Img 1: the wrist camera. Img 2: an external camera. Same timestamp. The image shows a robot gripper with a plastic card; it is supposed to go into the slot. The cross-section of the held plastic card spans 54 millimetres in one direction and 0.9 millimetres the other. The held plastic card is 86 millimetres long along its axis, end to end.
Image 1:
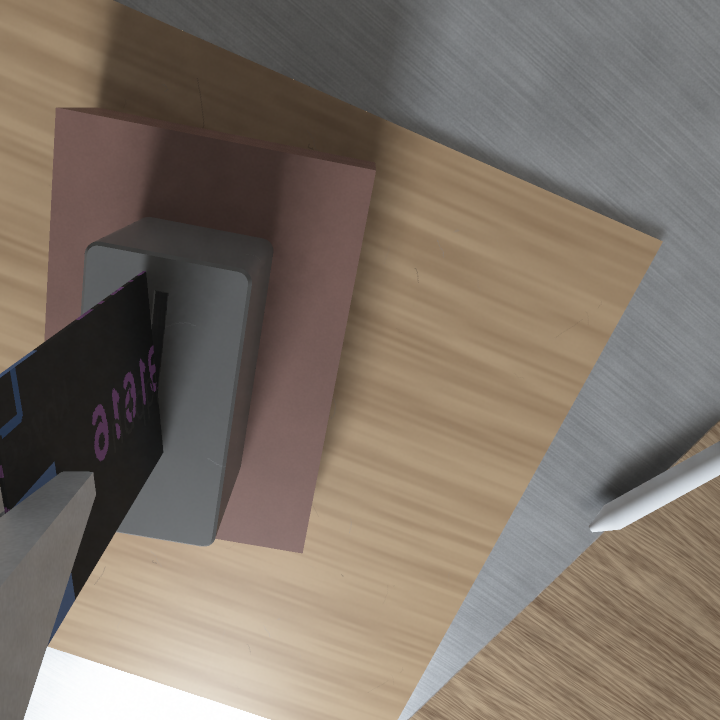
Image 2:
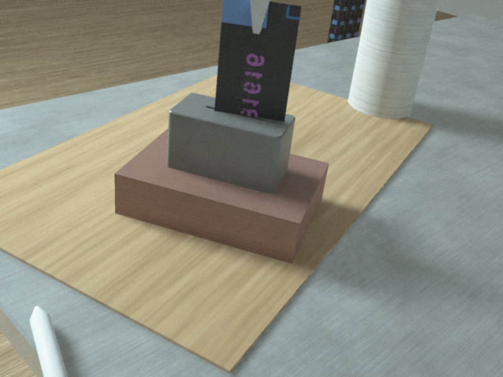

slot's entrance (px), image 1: (151, 387)
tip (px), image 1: (153, 365)
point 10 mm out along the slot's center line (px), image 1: (141, 400)
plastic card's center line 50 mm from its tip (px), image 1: (88, 443)
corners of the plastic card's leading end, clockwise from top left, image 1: (143, 276), (146, 276), (163, 447), (160, 447)
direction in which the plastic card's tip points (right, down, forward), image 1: [0.01, -0.33, 0.94]
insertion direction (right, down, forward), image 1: [0.01, -0.33, 0.94]
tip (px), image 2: (249, 116)
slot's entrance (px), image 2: (240, 114)
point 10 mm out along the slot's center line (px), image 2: (242, 102)
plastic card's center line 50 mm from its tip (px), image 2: (256, 51)
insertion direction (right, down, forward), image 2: [-0.11, 0.86, 0.50]
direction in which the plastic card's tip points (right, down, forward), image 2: [-0.11, 0.86, 0.50]
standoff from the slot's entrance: 0 mm
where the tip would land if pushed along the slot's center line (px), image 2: (249, 116)
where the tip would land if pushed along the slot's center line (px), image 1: (153, 365)
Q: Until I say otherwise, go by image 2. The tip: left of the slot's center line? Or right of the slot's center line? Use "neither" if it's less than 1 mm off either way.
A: right
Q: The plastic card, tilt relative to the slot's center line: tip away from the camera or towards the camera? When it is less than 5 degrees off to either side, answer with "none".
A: none
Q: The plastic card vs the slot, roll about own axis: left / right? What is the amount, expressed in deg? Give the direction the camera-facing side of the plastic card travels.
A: right, 11 degrees
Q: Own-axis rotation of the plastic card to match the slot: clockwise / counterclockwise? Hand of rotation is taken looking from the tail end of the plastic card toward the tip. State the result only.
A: clockwise
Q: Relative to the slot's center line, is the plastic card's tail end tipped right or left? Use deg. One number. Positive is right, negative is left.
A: 0
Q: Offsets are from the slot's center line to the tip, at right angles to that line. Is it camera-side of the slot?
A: Yes.
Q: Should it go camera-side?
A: No.
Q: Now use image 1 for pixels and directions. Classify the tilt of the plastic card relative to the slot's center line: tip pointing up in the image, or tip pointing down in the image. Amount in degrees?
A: 0 degrees
